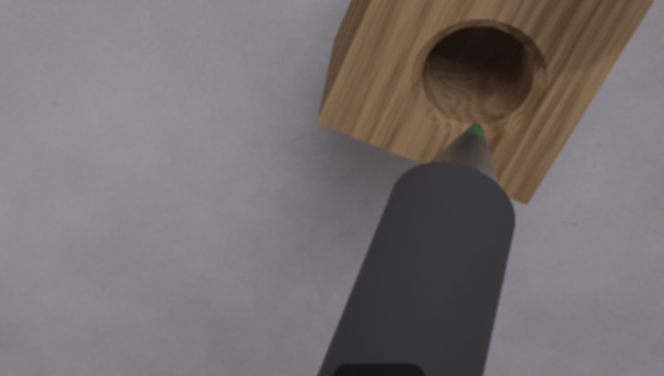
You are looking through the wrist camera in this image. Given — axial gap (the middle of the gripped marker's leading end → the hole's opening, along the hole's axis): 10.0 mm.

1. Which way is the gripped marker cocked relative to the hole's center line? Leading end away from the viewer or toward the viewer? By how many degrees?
4 degrees toward
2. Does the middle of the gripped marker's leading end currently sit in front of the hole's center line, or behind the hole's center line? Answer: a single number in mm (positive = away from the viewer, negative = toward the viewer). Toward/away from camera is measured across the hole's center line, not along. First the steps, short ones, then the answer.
Leading end at [477, 127], hole at [478, 81]
Gap along the axis ≈ 10.0 mm
Pushed straight in, it lands at [473, 101]
Its miss has a component of 19.2 px away from the viewer
Scale that way ≈ 5.05 px/mm
Offset = 19.2 / 5.05 = 3.8 mm
Answer: 3.8
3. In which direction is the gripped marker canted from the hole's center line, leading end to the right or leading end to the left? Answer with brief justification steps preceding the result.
Leading end at [477, 127]
50 mm back along its center line: [409, 348]
If it were straight, that would be at [504, 327]
The difference has a component of 98.9 px to the left
At about 8.39 px/mm, that's 98.9 / 8.39 = 11.8 mm
Its tail end leans asin(11.8 / 50) = 14° that way, so its leading end points to the right
Answer: Right
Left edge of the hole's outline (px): [422, 88]
